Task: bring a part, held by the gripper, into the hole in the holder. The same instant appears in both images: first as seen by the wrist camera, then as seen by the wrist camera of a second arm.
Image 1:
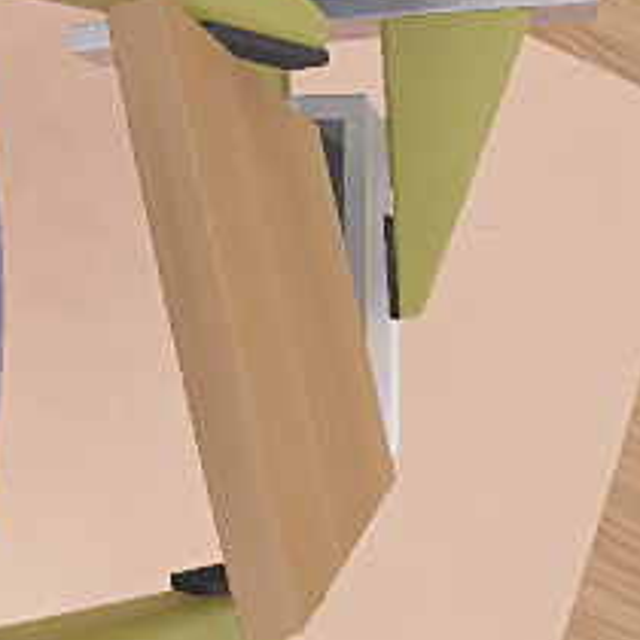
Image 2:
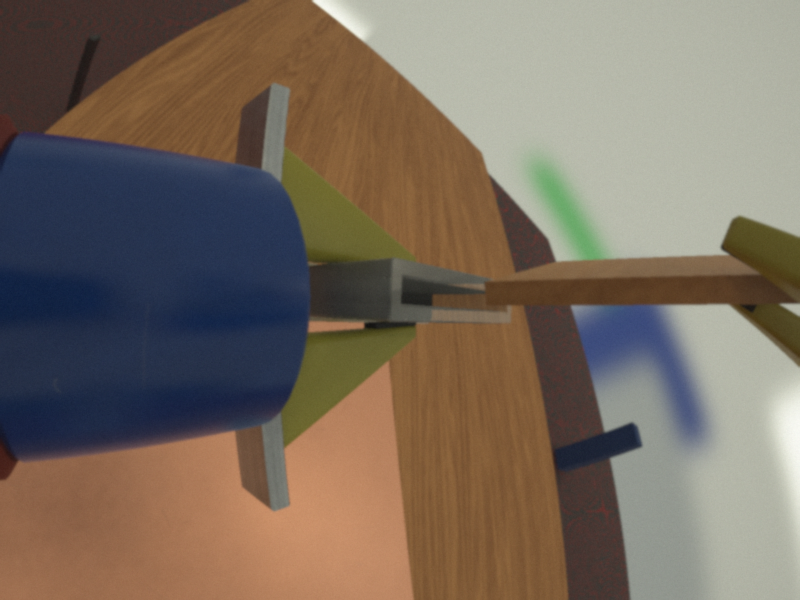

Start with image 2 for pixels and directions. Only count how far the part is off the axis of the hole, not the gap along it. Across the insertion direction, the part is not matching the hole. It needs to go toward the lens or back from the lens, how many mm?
Toward the lens, 5 mm.
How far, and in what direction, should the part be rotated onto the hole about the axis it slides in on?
12.6 degrees clockwise
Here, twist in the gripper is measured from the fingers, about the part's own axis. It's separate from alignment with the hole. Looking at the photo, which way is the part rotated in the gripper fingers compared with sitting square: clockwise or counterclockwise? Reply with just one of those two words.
counterclockwise
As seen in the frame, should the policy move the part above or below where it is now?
Below
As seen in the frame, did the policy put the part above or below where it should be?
Above
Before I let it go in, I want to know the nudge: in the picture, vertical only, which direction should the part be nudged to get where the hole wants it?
Down
